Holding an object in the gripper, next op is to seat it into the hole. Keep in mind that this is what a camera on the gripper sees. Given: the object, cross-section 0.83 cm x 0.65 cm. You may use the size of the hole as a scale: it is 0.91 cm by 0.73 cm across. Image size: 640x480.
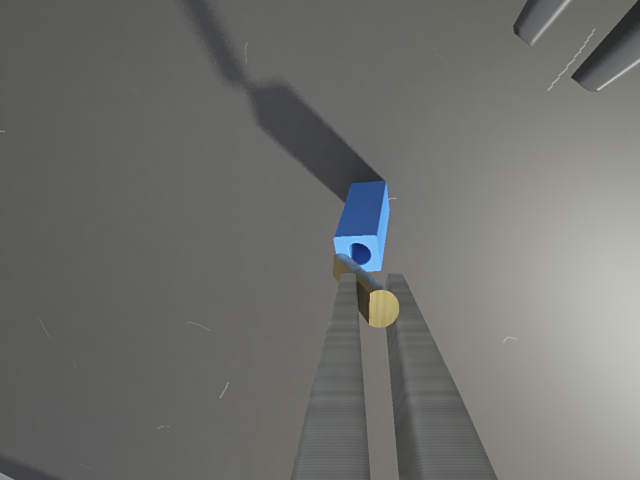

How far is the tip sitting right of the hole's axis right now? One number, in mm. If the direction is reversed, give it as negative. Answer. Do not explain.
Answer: -4.7

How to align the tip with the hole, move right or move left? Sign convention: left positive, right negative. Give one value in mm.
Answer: -4.7

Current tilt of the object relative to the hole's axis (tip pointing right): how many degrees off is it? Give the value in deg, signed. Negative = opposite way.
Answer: -13

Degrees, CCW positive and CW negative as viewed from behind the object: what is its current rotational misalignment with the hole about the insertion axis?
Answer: -10°

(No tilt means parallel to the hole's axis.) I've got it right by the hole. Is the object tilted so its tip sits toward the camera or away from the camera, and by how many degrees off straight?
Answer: Tip away from the camera, 30°

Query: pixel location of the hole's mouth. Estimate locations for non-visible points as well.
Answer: (357, 254)

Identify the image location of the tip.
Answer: (340, 265)

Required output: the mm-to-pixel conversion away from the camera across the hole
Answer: 2.3

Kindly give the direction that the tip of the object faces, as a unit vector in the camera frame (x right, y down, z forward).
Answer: [-0.12, -0.12, 0.99]

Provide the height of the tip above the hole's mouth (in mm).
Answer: 8.4 mm

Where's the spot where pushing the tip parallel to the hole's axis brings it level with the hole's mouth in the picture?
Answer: (344, 251)
